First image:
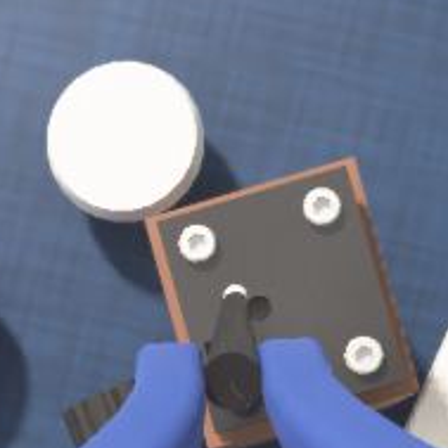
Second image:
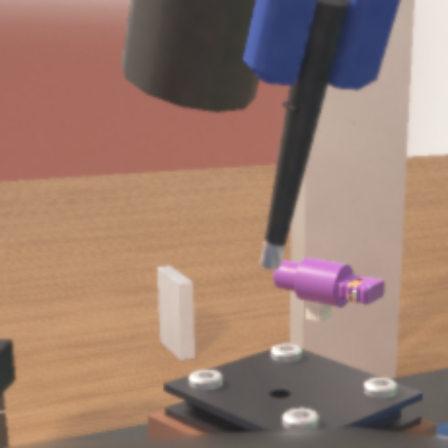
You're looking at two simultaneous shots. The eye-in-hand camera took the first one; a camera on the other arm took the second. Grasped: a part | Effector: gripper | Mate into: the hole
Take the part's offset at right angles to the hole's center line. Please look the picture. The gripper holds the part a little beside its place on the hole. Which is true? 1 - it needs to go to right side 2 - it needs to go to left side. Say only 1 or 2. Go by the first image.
1
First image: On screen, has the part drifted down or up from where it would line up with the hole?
Down
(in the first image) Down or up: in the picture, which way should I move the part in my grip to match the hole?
up
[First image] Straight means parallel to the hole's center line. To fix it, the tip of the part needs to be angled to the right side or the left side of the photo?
It needs to be angled to the right side.
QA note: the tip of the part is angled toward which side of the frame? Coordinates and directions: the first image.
Left
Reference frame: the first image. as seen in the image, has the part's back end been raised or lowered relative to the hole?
it's been lowered.
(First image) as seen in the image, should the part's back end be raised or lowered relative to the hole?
it should be raised.
